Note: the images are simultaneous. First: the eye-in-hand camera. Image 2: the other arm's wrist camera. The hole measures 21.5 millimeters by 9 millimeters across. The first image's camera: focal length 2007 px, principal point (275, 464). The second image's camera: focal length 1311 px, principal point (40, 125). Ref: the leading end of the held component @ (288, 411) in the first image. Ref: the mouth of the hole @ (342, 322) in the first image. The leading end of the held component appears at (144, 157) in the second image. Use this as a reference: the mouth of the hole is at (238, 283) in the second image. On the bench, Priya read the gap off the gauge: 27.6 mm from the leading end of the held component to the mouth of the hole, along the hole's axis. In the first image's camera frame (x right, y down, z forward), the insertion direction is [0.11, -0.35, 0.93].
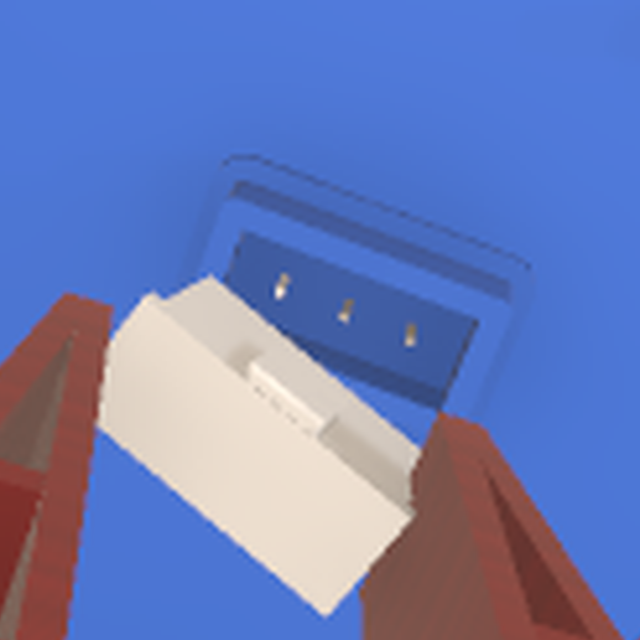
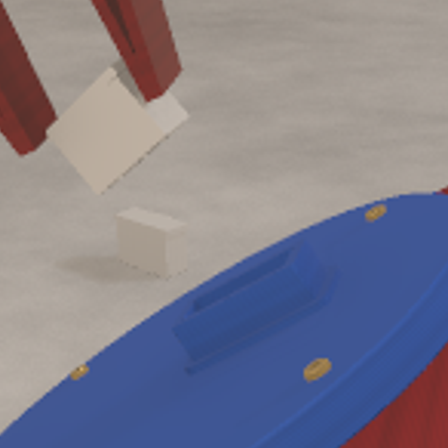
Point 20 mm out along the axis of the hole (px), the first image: (320, 394)
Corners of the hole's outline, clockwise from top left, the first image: (242, 229), (480, 320), (440, 412), (207, 323)
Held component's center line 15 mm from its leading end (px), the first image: (237, 457)
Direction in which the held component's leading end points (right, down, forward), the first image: [0.23, -0.22, 0.95]
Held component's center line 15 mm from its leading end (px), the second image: (89, 92)
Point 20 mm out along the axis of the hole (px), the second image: (175, 189)
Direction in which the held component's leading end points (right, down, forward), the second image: [0.64, 0.76, -0.10]
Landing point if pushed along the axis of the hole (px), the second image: (229, 286)
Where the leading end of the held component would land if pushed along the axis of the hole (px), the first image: (323, 308)

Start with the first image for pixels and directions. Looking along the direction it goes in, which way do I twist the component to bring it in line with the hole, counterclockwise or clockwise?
Twist it 17° counterclockwise.

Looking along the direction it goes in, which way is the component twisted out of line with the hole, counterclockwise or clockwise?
It's twisted 17° clockwise out of line.

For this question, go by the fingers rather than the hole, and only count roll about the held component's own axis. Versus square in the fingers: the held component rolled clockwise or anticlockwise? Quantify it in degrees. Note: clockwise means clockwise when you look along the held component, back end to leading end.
Clockwise, 18°

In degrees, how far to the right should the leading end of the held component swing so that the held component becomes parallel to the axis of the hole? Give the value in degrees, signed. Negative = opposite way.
-8

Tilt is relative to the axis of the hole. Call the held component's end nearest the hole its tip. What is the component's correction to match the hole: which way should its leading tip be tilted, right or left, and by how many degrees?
Left, 8 degrees

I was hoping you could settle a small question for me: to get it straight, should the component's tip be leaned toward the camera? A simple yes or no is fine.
Yes

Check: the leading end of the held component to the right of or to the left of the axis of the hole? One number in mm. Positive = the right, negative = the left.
-1.9

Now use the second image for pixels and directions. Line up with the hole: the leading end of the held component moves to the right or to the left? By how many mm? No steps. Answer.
Right, 1.6 mm

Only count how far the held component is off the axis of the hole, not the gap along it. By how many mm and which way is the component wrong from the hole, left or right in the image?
1.6 mm left
